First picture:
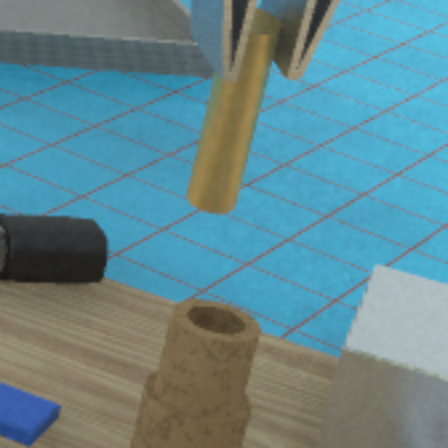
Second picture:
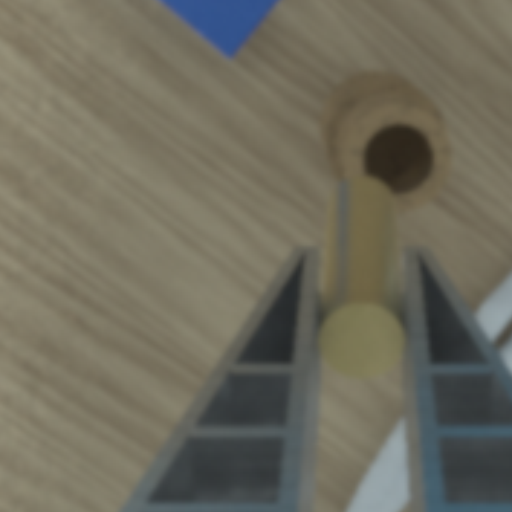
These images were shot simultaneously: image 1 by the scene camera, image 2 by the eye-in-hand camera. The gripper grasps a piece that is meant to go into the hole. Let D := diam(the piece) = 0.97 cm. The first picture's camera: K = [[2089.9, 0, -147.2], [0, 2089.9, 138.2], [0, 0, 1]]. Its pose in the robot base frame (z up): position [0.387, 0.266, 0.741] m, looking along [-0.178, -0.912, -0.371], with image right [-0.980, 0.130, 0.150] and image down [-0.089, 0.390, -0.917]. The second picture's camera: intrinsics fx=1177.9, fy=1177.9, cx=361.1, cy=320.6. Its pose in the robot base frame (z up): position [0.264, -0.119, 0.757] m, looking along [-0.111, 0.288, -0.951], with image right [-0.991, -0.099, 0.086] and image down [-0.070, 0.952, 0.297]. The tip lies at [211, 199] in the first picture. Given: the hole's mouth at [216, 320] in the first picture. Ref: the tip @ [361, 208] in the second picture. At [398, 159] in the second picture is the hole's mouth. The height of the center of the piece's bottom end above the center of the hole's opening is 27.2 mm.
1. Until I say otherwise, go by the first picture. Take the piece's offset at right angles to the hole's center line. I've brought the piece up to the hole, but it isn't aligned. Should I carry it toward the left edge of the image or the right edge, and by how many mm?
The right edge, 6 mm

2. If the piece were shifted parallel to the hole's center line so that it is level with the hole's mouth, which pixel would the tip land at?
[181, 324]

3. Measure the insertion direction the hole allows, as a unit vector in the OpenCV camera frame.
[-0.15, 0.92, 0.37]

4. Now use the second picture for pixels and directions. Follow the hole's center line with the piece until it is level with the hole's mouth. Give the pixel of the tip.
[347, 174]

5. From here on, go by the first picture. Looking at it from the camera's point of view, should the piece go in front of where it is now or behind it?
behind

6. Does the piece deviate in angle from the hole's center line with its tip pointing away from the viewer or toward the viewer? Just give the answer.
Away

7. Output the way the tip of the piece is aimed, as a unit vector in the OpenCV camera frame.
[-0.11, 0.83, 0.55]

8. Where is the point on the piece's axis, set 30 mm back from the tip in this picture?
[243, 66]

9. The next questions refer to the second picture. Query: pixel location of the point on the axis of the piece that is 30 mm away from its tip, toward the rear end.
[361, 302]

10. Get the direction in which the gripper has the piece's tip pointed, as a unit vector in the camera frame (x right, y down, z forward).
[0.00, -0.46, 0.89]

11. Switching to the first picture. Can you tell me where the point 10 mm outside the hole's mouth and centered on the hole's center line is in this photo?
[227, 275]
